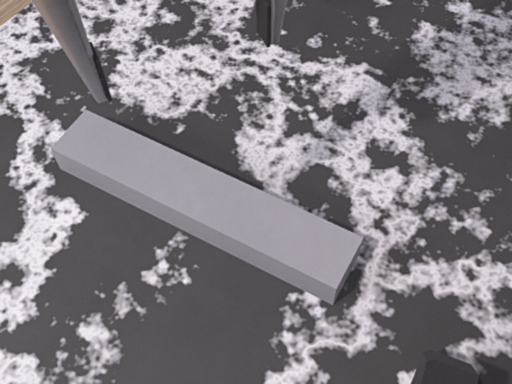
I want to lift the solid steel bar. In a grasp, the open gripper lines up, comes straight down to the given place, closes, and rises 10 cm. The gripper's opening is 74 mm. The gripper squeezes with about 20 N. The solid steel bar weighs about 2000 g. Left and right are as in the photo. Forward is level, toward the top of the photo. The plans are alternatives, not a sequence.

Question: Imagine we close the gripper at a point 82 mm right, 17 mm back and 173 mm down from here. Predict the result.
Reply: It slips out as the fingers close.

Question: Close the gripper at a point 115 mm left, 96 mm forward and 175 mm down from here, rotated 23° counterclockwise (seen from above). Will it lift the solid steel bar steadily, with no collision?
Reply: No
